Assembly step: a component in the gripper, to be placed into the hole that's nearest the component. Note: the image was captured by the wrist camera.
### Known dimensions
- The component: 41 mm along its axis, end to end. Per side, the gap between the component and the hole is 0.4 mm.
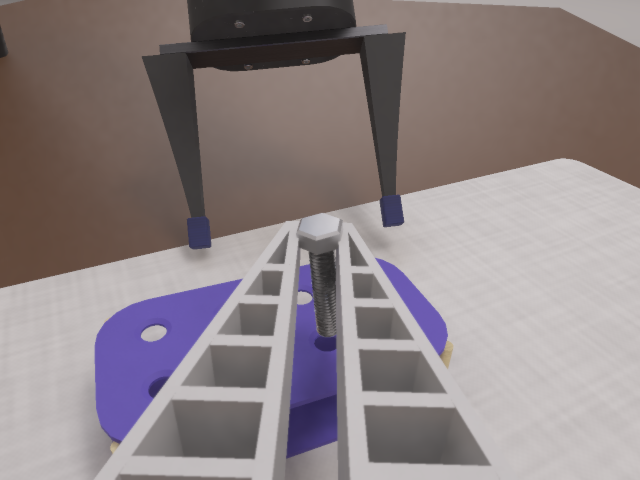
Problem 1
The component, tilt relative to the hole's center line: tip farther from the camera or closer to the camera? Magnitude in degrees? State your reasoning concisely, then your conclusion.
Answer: If it were straight, the component would be seen about 46° from end-on
It's seen about 46° from end-on
Its top leans 46 - 46 = 0°
Answer: 0°
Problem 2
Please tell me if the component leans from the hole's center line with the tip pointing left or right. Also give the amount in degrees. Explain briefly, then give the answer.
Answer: Tip at [328, 329]
30 mm back along its center line: [322, 255]
If it were straight, that would be at [332, 255]
The difference has a component of 9.8 px left
At about 3.38 px/mm, that's 9.8 / 3.38 = 2.9 mm
Its top leans asin(2.9 / 30) = 6° that way, so its tip points right
Answer: right, 6°
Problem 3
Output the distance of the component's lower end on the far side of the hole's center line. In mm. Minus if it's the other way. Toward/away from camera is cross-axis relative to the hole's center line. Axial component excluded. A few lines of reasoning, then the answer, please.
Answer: Tip at [328, 329], hole at [326, 340]
Gap along the axis ≈ 8.4 mm
Pushed straight in, it lands at [327, 347]
Its miss has a component of 7.5 px closer to the camera
Scale that way ≈ 2.13 px/mm
Offset = 7.5 / 2.13 = 3.5 mm
Answer: -3.5
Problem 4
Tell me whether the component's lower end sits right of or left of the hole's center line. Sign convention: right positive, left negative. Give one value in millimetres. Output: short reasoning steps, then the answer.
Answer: Tip at [328, 329], hole at [326, 340]
Gap along the axis ≈ 8.4 mm
Pushed straight in, it lands at [327, 347]
Its miss has a component of 1.0 px right
Scale that way ≈ 2.92 px/mm
Offset = 1.0 / 2.92 = 0.3 mm
Answer: 0.3
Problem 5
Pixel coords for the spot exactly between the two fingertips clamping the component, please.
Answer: [318, 241]
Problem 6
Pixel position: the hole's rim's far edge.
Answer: [327, 331]
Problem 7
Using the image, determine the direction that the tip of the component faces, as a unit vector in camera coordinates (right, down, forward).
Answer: [0.07, 0.83, 0.55]
